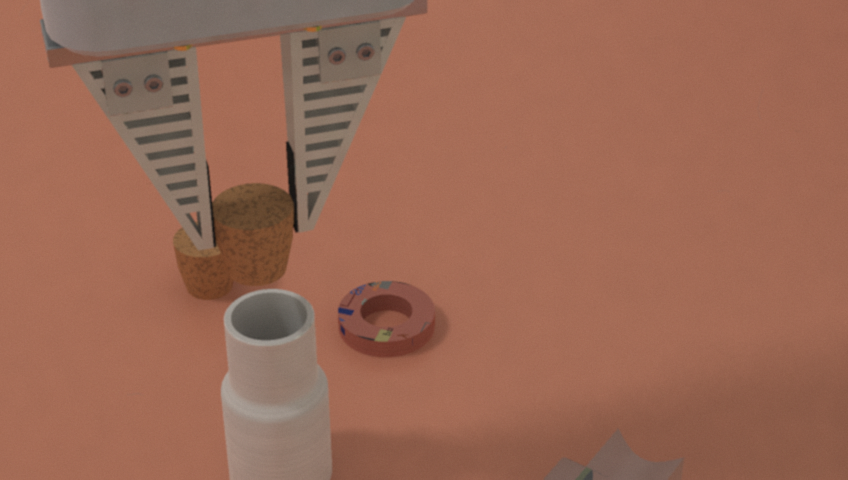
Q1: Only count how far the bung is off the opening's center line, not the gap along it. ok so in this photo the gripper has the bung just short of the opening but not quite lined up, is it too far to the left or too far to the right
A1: too far to the left
